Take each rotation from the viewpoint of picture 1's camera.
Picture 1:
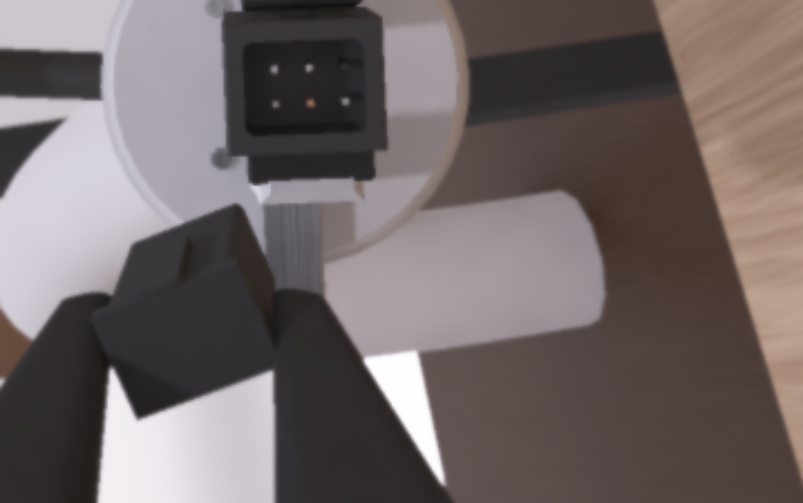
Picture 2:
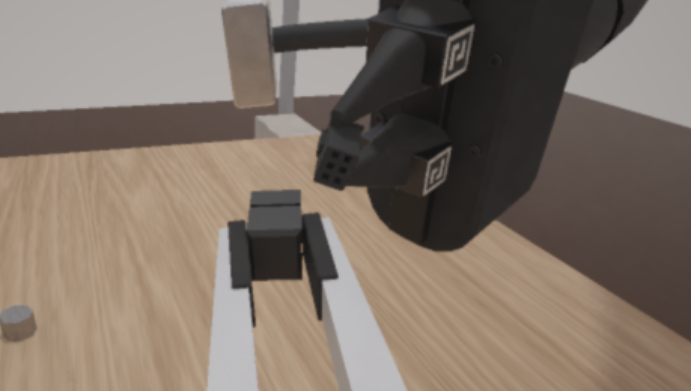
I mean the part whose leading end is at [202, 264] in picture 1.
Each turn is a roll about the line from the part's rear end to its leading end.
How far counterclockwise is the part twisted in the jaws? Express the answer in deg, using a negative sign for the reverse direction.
20.5

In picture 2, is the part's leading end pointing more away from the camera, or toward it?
Toward

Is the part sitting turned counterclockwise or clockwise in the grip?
Counterclockwise
